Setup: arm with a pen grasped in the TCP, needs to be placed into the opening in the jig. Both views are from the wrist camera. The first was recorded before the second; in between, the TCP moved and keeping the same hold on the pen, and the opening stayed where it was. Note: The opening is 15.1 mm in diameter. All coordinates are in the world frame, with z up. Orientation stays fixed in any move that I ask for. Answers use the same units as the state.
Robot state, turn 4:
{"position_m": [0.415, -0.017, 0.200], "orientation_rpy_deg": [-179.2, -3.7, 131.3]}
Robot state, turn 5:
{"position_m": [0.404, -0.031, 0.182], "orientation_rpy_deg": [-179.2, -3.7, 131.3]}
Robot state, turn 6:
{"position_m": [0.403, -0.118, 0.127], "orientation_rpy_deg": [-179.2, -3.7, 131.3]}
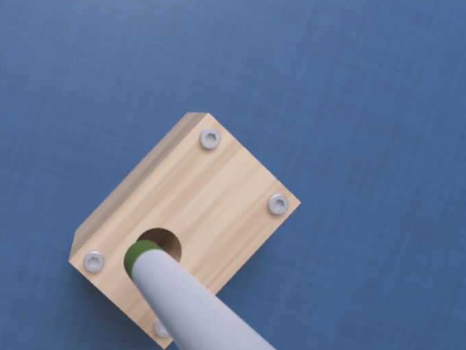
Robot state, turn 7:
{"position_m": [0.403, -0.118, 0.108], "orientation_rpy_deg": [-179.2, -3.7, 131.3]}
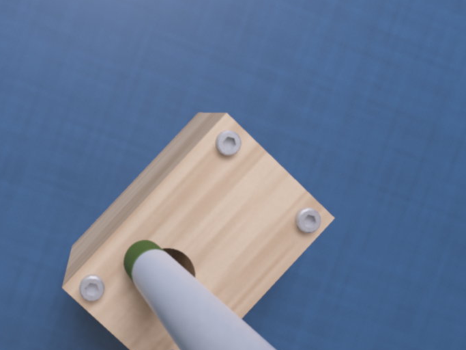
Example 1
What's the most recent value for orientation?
[-179.2, -3.7, 131.3]
